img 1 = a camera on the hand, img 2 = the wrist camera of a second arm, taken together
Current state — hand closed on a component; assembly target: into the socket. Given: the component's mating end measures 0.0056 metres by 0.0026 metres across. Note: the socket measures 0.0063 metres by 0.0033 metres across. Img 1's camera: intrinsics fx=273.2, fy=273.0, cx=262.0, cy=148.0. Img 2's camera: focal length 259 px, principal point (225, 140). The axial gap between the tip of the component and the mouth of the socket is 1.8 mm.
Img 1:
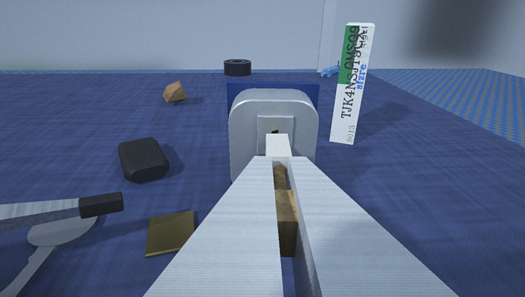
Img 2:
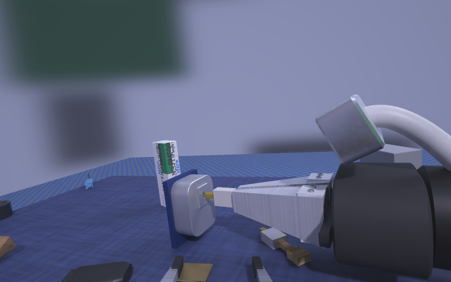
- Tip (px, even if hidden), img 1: (274, 137)
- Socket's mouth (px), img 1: (274, 136)
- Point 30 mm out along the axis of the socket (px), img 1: (278, 171)
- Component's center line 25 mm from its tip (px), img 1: (277, 166)
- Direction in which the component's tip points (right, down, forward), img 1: [0.00, -0.46, 0.89]
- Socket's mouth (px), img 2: (203, 195)
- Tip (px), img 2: (205, 195)
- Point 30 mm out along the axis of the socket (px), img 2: (232, 197)
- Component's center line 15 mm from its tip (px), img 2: (219, 196)
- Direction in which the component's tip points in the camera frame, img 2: [-0.87, 0.03, 0.49]
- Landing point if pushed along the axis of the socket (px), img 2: (203, 195)
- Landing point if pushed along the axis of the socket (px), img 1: (274, 136)
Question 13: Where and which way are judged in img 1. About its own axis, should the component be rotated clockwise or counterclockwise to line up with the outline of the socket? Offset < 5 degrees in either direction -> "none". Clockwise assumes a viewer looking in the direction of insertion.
none
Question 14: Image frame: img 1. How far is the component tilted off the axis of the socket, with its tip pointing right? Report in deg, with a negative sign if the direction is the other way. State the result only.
0.0
